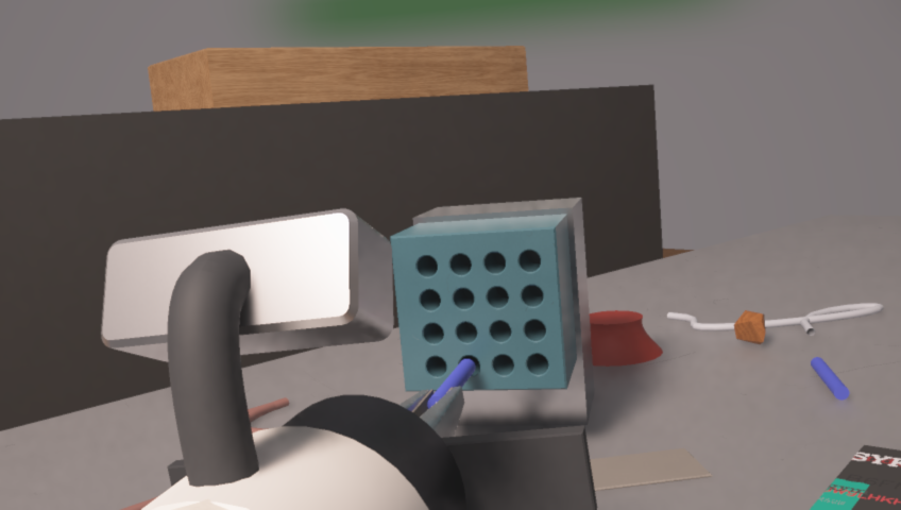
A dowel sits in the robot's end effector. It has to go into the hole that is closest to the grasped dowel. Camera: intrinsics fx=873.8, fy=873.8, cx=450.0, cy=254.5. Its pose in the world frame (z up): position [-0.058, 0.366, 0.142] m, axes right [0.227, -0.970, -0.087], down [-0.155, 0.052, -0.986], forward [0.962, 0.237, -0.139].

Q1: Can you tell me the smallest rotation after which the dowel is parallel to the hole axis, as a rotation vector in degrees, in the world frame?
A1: [0, 0, 1]
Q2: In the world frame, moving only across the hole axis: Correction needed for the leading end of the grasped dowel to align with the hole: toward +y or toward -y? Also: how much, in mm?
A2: 0.0 mm
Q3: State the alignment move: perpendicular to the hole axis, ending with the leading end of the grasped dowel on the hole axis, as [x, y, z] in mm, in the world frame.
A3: [0.0, 0.0, -0.8]
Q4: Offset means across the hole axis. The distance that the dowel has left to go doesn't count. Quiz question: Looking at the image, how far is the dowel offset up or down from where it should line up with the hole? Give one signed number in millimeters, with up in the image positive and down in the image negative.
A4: +0.8 mm
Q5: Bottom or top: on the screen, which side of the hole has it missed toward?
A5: top
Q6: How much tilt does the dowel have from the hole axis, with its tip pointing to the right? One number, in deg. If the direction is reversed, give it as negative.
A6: 0.6
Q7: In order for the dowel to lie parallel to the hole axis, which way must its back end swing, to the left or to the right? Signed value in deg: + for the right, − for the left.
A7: 0.6
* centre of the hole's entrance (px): (469, 366)
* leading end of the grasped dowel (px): (467, 366)
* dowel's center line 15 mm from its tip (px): (459, 376)
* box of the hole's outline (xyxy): [458, 355, 479, 376]
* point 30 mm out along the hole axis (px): (453, 387)
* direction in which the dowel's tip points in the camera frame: [0.24, -0.15, 0.96]
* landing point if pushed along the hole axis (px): (469, 364)
